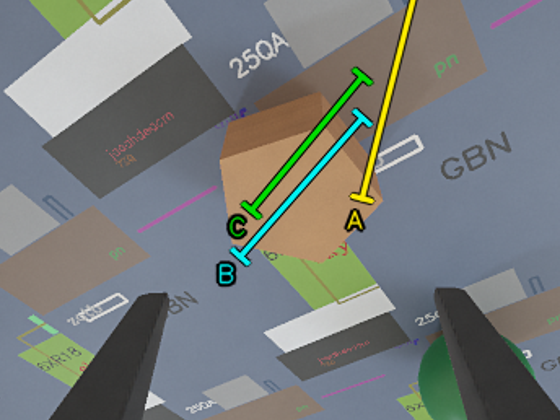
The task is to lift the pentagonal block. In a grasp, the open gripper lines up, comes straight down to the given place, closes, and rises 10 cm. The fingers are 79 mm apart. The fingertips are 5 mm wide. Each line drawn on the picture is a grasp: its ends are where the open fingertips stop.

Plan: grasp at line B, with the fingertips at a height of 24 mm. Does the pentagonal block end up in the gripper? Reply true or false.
true
